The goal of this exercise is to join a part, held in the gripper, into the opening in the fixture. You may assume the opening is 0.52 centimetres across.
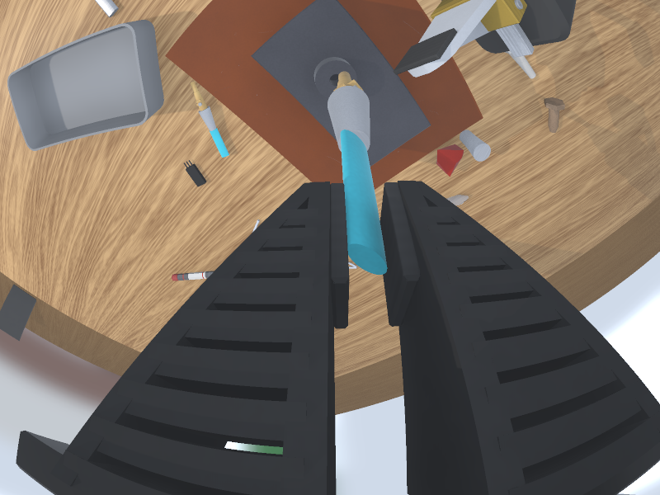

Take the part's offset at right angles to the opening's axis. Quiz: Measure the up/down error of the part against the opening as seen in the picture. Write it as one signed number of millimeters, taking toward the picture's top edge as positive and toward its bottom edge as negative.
+4 mm

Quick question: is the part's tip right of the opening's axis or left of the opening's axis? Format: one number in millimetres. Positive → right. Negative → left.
2

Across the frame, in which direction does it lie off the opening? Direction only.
right

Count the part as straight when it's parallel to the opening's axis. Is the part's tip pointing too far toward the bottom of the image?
No

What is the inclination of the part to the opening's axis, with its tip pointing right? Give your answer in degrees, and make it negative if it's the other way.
5

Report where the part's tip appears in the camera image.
(344, 76)

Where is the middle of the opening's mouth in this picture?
(336, 80)

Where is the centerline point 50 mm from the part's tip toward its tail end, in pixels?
(353, 136)

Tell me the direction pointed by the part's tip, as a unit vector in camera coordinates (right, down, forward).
[0.00, -0.76, 0.65]

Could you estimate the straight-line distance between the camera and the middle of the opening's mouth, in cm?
12.5 cm

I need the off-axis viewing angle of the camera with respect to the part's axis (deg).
16°

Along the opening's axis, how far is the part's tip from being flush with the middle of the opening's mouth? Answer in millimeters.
Hard to tell from nearly end-on: probably 0 to 14 mm. A side view would help.

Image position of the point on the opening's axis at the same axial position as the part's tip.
(338, 85)

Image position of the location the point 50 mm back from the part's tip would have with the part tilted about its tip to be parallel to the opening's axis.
(373, 122)

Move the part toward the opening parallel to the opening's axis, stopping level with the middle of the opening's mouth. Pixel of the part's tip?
(341, 72)

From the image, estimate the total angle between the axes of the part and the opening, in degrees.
6°
